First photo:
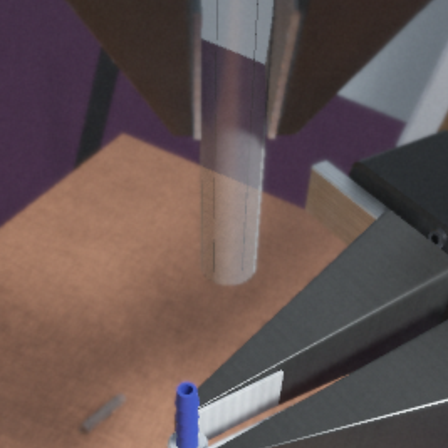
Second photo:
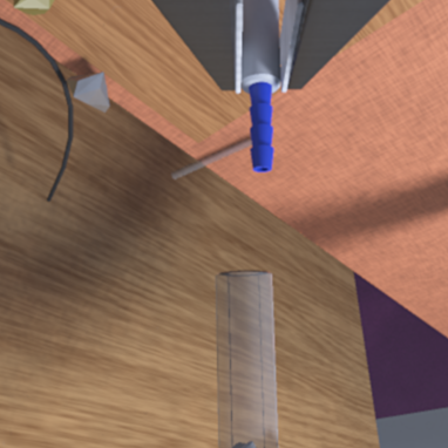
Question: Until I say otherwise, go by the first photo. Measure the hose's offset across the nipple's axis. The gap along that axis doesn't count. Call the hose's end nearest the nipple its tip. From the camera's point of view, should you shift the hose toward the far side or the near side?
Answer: The near side
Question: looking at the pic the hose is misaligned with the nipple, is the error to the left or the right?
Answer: to the right
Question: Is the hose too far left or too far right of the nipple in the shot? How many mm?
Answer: Right, 6.7 mm
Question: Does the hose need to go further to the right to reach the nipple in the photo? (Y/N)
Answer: N
